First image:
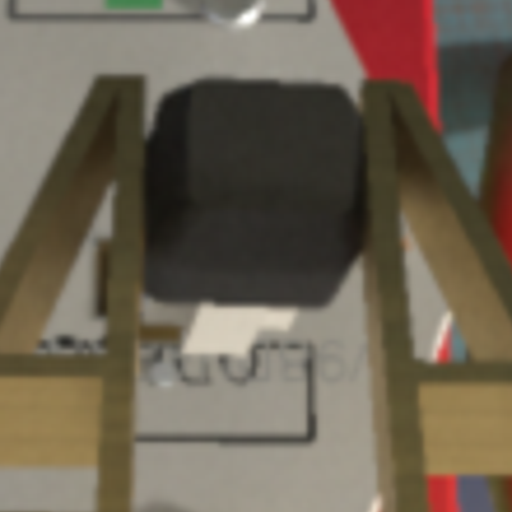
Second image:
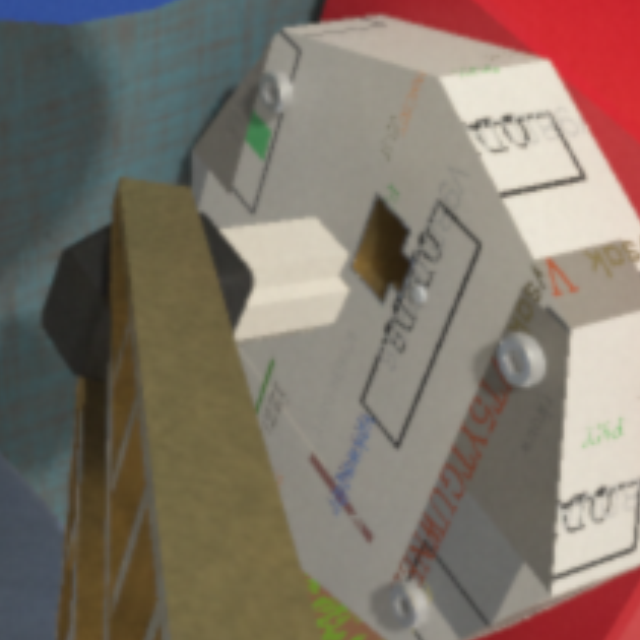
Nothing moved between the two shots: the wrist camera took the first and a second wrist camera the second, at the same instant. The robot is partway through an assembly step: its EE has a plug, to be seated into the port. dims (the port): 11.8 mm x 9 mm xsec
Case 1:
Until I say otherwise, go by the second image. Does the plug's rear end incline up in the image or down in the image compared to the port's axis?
Up

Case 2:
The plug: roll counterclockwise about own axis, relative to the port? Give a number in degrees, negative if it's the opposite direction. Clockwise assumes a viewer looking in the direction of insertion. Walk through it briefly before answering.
Across its tip, its midline runs from (294,249) to (337,299)
Matched to the port, that would run from (294,249) to (337,299)
So it's rolled about 0°
Answer: 0

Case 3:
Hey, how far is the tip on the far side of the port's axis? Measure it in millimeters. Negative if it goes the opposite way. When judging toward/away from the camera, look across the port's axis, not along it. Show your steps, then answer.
The second image: tip at (315,274), port at (380,249)
The first image: tip at (214,286), port at (164,278)
Let g be the gap along the axis, d the offset away from the second image's camera, and s the offset downward in the second image
s ≈ 1.2 mm
In the second image it looks 7.8 mm out along the axis: 0.81 g + 0.59 d = 7.8
In the first image it looks 3.9 mm across the axis (right is positive): -0.69 d - 0.72 s = 3.9
Solving: g = 14.7 mm, d = -6.9 mm
Answer: -6.9

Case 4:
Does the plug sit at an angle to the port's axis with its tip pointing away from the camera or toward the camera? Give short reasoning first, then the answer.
If it were straight, the plug would be seen about 57° from end-on
It's seen about 50° from end-on
Its rear end leans 57 - 50 = 7° toward the camera, so its tip points away from the camera
Answer: Away
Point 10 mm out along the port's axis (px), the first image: (161,238)
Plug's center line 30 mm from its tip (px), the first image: (265,159)
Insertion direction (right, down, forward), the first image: [0.01, 0.48, 0.88]
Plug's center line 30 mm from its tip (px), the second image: (94,308)
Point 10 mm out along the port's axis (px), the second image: (313,263)
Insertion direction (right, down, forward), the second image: [0.89, -0.14, 0.44]
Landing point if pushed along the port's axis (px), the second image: (416,251)
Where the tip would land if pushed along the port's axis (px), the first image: (214,342)

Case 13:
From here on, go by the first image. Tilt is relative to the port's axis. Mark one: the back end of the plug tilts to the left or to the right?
right

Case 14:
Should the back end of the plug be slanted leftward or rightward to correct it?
It should be slanted leftward.
